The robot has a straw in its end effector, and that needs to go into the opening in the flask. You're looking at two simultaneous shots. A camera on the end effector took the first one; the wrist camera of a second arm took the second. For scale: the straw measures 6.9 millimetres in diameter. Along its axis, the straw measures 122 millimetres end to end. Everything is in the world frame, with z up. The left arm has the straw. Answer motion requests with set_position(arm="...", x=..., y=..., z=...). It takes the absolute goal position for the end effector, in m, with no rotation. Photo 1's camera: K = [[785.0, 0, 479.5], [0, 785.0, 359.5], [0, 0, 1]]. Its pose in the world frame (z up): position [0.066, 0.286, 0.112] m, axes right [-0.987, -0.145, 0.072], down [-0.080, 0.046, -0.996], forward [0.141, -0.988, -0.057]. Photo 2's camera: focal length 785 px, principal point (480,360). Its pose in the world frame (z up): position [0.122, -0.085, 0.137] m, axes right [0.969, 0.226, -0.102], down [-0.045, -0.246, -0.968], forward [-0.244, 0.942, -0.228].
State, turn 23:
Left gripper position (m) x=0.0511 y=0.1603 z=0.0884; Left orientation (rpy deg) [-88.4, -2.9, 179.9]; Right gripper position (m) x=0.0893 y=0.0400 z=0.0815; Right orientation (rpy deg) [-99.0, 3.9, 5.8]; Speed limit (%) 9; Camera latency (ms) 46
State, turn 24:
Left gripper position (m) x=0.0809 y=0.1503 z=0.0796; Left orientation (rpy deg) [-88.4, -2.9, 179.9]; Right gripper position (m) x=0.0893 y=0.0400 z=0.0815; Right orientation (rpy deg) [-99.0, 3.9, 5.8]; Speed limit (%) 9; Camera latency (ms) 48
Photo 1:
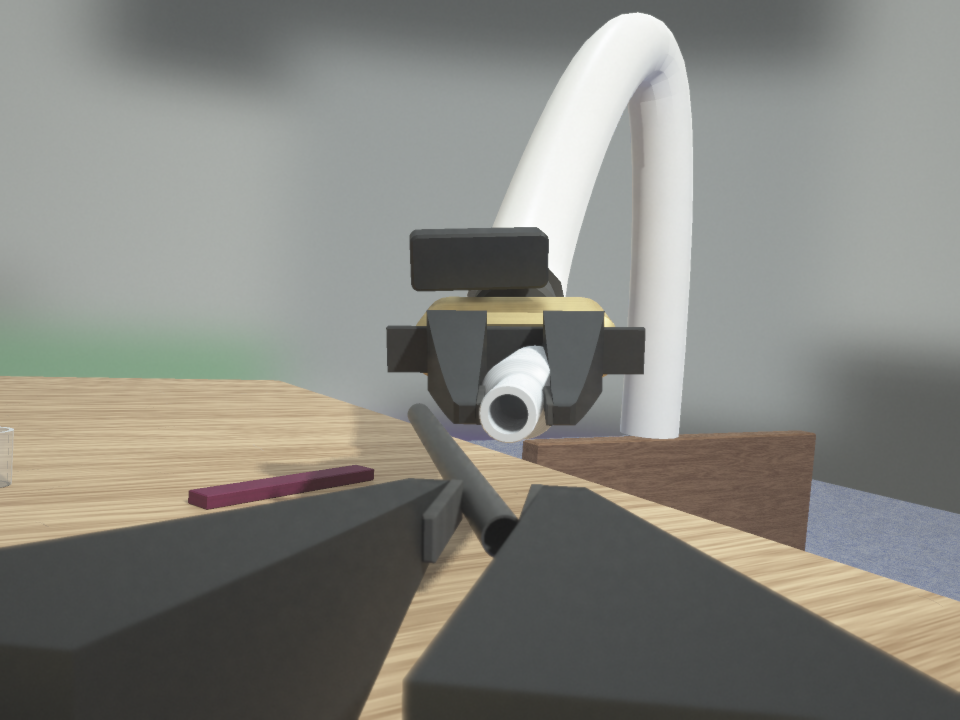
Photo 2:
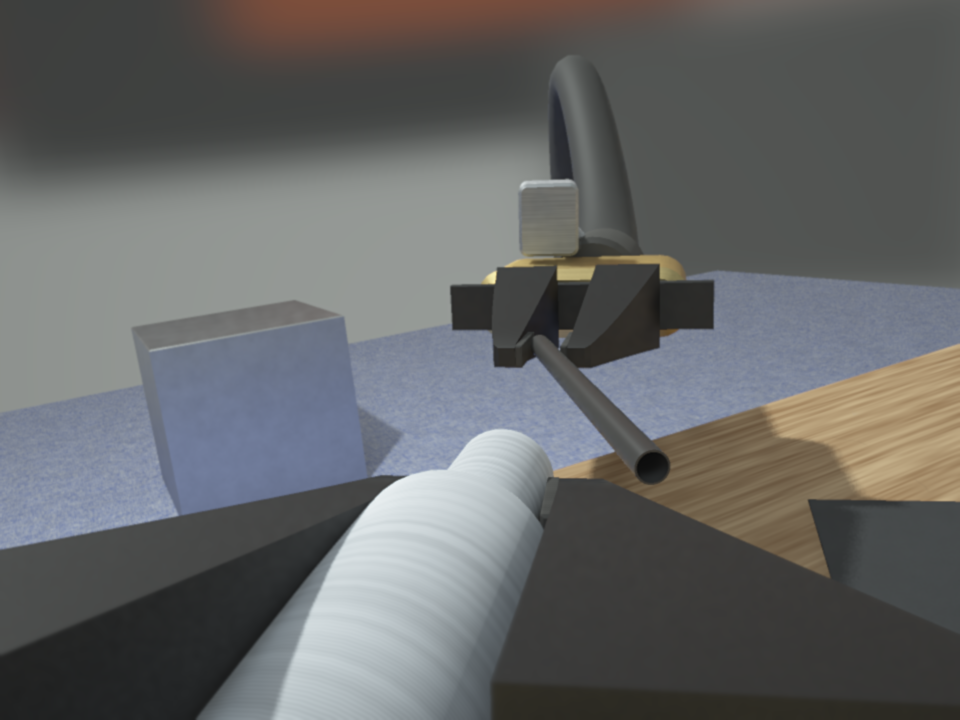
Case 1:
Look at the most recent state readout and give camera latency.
48 ms
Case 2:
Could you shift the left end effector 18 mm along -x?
set_position(arm="left", x=0.0629, y=0.1503, z=0.0796)
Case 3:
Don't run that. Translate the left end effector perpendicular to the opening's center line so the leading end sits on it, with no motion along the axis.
set_position(arm="left", x=0.0546, y=0.1503, z=0.0810)
